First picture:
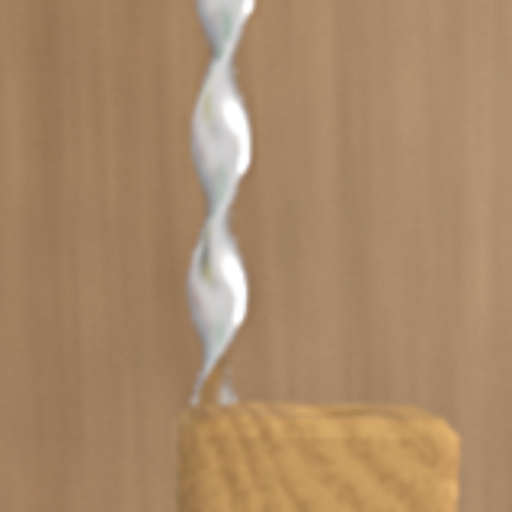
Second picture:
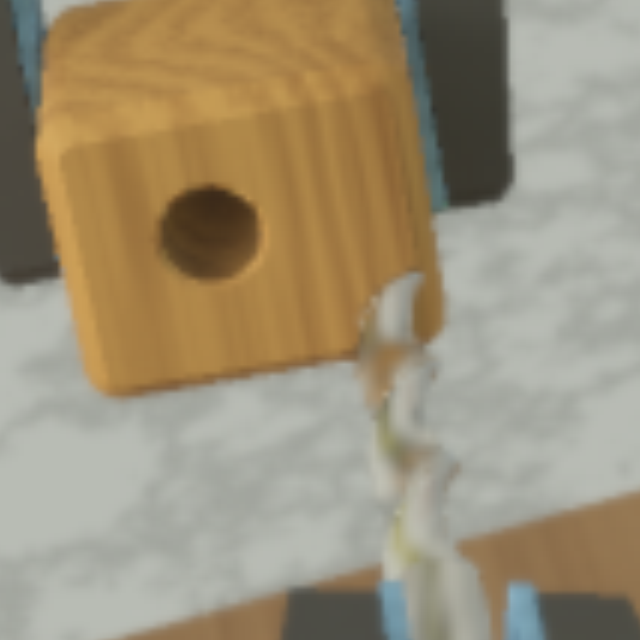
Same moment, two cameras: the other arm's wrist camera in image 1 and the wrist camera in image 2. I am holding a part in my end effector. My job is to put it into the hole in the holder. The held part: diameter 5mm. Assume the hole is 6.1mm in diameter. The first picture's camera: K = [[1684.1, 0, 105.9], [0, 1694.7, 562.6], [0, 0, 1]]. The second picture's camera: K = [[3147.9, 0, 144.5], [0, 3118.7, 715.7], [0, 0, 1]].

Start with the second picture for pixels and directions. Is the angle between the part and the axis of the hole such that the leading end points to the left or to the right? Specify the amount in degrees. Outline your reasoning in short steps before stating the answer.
Leading end at (389, 299)
30 mm back along its center line: (425, 534)
If it were straight, that would be at (425, 534)
The difference has a component of 0.0 px to the left
At about 19.29 px/mm, that's 0.0 / 19.29 = 0.0 mm
Its rear end leans asin(0.0 / 30) = 0° that way
So: 0 degrees

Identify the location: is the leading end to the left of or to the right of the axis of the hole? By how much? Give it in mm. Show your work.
Leading end at (389, 299), hole at (211, 237)
Gap along the axis ≈ 0.2 mm
Pushed straight in, it lands at (389, 298)
Its miss has a component of 171.3 px to the right
Scale that way ≈ 16.74 px/mm
Offset = 171.3 / 16.74 = 10.2 mm
So: 10.2 mm right

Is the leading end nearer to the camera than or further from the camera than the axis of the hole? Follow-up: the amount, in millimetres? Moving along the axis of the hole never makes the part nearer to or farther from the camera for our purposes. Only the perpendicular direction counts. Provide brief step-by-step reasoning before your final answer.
The second picture: leading end at (389, 299), hole at (211, 237)
The first picture: leading end at (213, 402), hole at (334, 411)
Let g be the gap along the axis, d the offset away from the second picture's camera, and s the offset to the right in the second picture
s ≈ 10.2 mm
In the second picture it looks 4.1 mm out along the axis: 0.39 g + 0.92 d - 0.06 s = 4.1
In the first picture it looks 0.5 mm out along the axis: 1.0 g + 0.08 d = 0.5
Solving: g = 0.1 mm, d = 5.1 mm
So: 5.1 mm further
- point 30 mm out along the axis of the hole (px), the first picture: (348, 38)
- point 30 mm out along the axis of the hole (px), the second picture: (219, 466)
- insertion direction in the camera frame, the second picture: [0.00, -0.53, 0.85]
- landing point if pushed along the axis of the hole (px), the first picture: (213, 404)

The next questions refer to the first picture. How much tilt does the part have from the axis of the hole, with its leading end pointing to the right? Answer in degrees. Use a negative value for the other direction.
0

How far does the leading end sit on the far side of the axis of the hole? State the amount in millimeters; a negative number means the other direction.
5.0

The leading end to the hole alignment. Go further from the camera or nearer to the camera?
nearer
